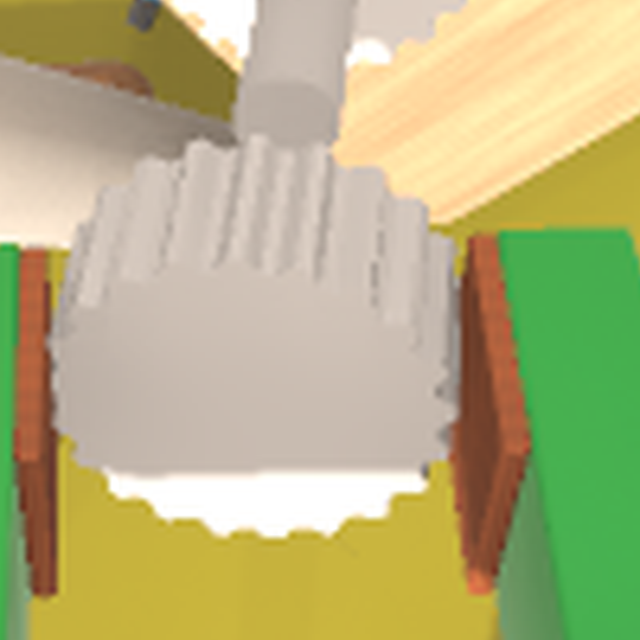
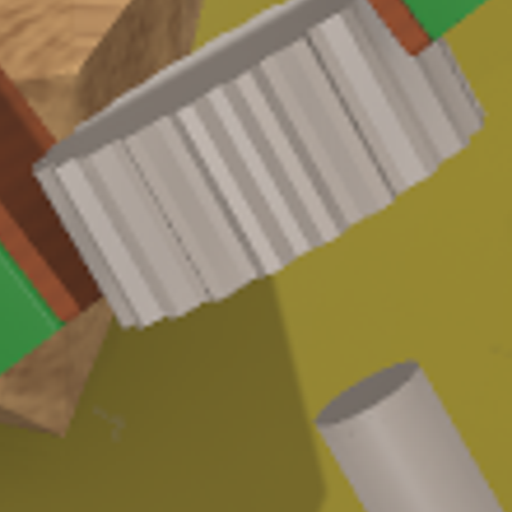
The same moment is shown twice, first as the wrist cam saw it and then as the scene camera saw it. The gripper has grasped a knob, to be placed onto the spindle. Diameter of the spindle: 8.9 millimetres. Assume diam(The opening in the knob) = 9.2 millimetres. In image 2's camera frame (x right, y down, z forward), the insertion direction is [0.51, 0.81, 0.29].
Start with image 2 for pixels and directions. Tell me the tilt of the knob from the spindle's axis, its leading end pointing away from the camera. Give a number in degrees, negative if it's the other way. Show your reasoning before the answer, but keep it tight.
If it were straight, the knob would be seen about 79° from end-on
It's seen about 81° from end-on
Its tail end leans 81 - 79 = 2° further from the camera, so its leading end points nearer to the camera
Answer: -2

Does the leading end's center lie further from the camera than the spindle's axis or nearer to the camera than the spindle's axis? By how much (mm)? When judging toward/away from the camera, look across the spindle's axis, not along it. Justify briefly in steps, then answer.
Image 2: leading end at (301, 219), spindle at (366, 393)
Image 1: leading end at (262, 286), spindle at (286, 123)
Let g be the gap along the axis, d the offset away from image 2's camera, and s the offset to the right in image 2
s ≈ 2.3 mm
In image 2 it looks 13.9 mm out along the axis: 0.97 g + 0.24 d = 13.9
In image 1 it looks 13.3 mm out along the axis: 0.6 g + 0.75 d + 0.28 s = 13.3
Solving: g = 12.7 mm, d = 6.7 mm
Answer: further, 6.7 mm

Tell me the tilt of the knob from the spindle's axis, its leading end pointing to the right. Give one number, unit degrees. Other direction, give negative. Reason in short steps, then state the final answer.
Leading end at (301, 219)
10 mm back along its center line: (237, 104)
If it were straight, that would be at (235, 106)
The difference has a component of 2.1 px to the right
At about 13.4 px/mm, that's 2.1 / 13.4 = 0.2 mm
Its tail end leans asin(0.2 / 10) = 1° that way, so its leading end points to the left
Answer: -1
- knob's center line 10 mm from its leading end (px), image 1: (247, 376)
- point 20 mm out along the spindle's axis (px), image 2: (234, 166)
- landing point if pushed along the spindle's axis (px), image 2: (382, 360)
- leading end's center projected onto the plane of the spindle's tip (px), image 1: (277, 189)
